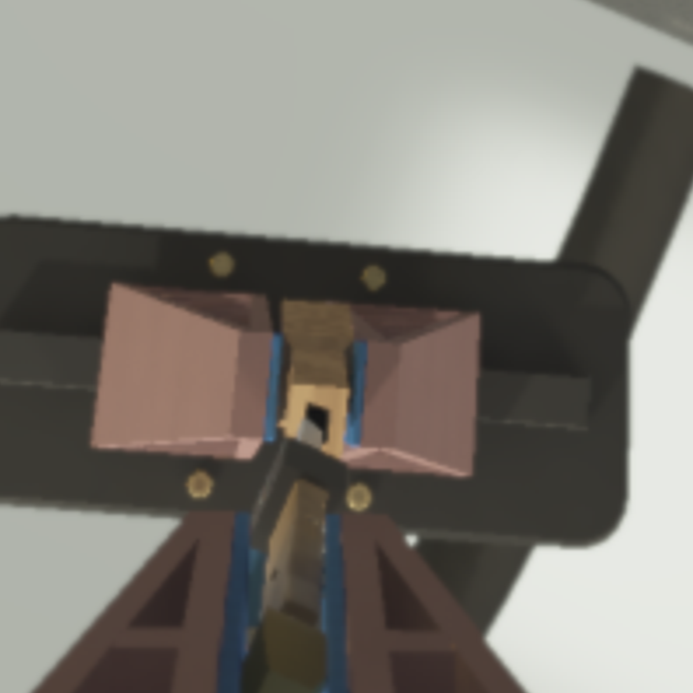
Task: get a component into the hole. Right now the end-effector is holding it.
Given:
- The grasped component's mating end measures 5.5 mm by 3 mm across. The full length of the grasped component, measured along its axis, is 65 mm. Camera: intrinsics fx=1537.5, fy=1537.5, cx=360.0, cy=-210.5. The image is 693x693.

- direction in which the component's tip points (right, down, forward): [0.00, 0.08, 1.00]
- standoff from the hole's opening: 8.7 mm
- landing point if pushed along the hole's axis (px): [304, 418]
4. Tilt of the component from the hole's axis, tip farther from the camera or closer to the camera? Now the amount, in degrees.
0.5° farther
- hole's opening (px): [316, 425]
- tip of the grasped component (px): [305, 441]
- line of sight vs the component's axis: 18.6°
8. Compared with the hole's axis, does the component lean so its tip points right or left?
right
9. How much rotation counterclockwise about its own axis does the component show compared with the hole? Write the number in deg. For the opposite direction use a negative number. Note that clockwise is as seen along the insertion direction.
-18.7
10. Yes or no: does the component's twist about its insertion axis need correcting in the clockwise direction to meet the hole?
No
